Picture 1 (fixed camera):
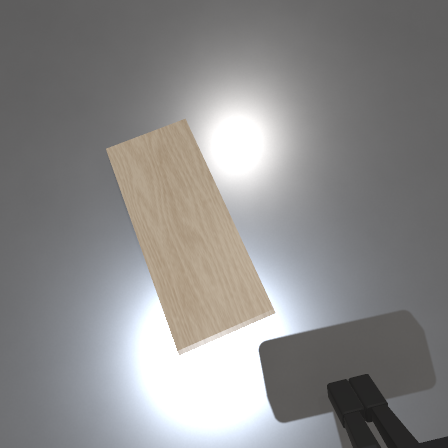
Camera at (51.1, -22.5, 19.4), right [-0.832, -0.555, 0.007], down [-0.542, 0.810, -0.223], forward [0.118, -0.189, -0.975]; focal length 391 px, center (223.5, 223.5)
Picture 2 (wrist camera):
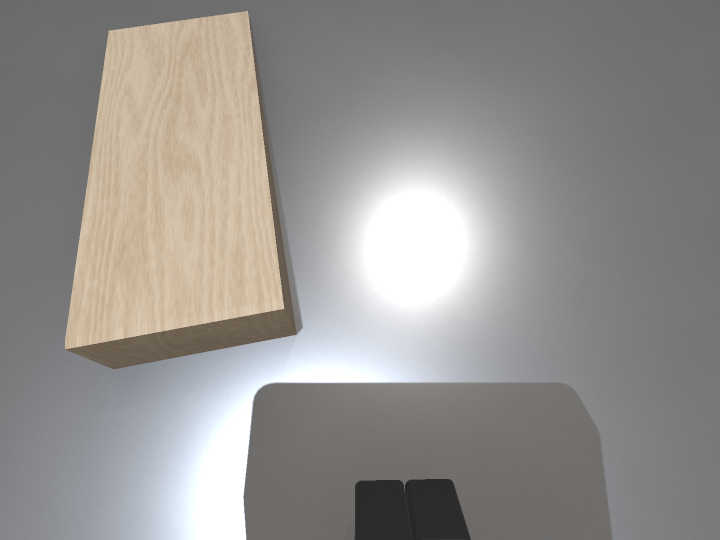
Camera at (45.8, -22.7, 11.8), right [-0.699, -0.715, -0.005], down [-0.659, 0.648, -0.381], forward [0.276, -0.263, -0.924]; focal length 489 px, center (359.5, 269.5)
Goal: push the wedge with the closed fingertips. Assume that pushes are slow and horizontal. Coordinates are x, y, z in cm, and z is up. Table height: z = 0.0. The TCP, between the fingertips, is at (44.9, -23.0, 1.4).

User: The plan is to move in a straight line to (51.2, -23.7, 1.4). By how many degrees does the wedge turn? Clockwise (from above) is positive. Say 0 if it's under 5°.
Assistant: 0

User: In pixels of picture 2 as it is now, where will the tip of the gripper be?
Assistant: (231, 260)

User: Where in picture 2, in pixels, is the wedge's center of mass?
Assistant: (186, 193)

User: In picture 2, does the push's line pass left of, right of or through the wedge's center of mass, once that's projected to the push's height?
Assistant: Through it
